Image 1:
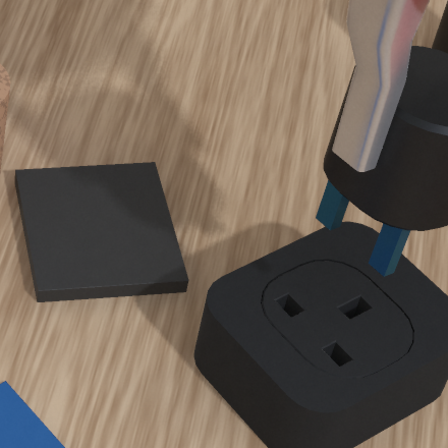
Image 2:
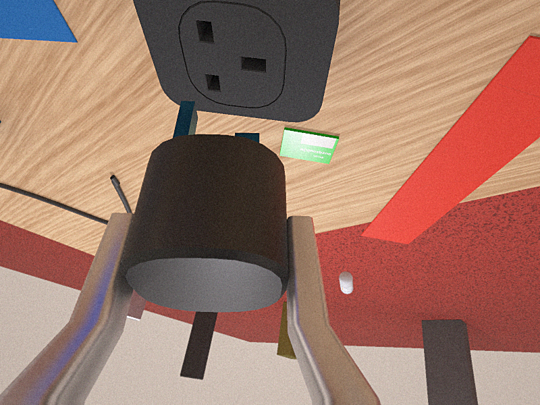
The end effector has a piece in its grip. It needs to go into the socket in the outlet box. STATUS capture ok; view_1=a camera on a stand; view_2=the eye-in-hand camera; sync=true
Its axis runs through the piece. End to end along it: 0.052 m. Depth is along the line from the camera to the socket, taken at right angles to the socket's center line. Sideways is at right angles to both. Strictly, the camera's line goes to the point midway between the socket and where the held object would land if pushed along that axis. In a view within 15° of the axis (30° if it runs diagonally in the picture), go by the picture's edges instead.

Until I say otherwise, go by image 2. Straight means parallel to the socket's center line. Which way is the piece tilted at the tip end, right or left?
Left

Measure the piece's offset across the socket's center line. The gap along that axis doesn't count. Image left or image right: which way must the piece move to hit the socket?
Image left

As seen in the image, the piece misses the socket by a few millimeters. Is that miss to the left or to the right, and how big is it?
To the right, 4.1 mm

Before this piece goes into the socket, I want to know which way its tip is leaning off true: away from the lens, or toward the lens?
Away from the lens

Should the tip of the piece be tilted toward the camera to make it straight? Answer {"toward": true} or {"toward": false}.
{"toward": true}

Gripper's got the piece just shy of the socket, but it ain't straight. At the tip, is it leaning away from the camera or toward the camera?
Away
